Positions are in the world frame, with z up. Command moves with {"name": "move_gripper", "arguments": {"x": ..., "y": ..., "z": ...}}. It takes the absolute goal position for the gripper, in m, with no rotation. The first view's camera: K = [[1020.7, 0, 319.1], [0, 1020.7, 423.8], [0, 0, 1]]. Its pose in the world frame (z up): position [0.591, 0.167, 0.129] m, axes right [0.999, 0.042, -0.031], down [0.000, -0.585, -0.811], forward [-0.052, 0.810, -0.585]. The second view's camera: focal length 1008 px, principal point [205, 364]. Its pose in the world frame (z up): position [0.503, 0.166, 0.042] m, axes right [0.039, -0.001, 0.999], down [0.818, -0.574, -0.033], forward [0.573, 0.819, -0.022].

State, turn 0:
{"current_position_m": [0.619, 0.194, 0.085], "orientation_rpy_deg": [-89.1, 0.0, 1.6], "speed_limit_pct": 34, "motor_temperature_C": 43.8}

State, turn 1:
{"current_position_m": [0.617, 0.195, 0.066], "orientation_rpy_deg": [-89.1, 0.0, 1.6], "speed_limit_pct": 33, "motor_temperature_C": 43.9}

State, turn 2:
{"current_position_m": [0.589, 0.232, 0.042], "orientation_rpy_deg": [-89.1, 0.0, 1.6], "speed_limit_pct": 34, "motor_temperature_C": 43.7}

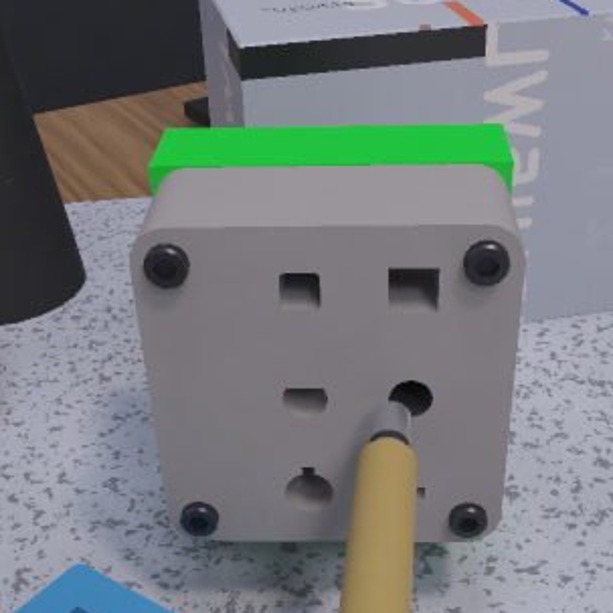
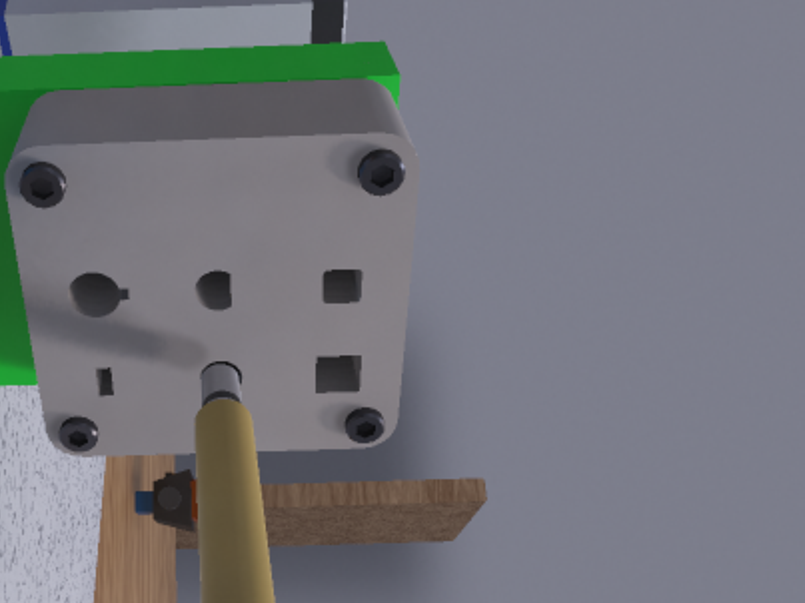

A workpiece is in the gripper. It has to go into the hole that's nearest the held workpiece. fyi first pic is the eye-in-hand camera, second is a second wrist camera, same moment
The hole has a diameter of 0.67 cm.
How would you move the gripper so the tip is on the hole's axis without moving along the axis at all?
{"name": "move_gripper", "arguments": {"x": 0.592, "y": 0.232, "z": 0.042}}
